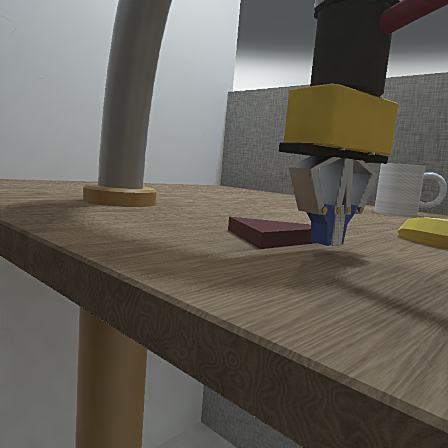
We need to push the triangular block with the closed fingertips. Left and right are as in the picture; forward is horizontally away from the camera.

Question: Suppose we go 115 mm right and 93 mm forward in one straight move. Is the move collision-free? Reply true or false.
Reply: false
